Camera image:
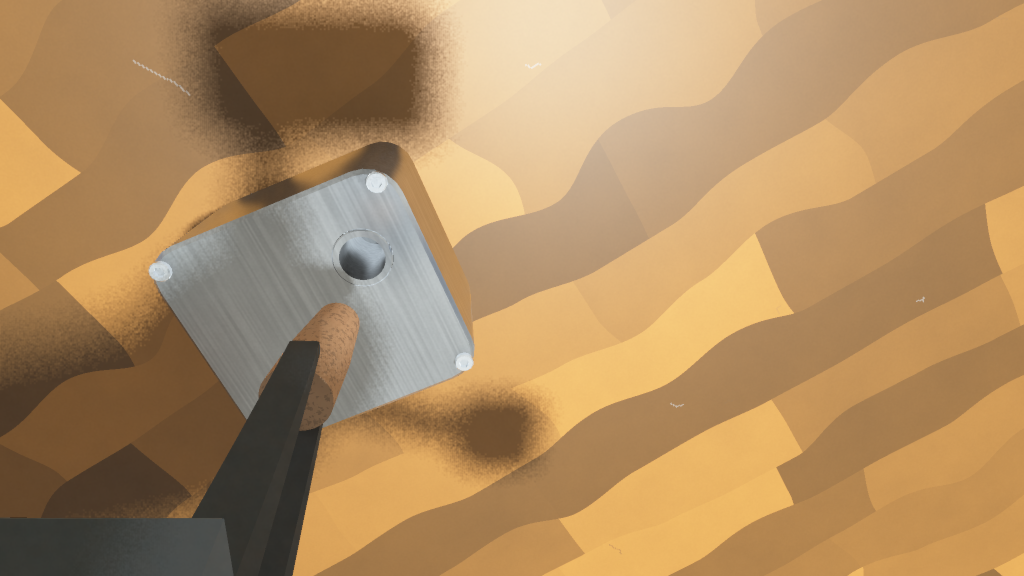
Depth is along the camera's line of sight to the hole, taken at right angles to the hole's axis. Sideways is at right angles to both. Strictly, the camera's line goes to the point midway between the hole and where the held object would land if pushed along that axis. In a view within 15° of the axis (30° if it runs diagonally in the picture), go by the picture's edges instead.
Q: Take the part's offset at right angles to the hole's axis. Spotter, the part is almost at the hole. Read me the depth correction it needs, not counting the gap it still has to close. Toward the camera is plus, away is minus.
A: +4 mm
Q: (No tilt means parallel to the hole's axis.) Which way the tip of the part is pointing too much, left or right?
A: It points too much to the right.
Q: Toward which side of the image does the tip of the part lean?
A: Right
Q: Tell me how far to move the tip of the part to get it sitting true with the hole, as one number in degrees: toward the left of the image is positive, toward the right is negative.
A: 3°
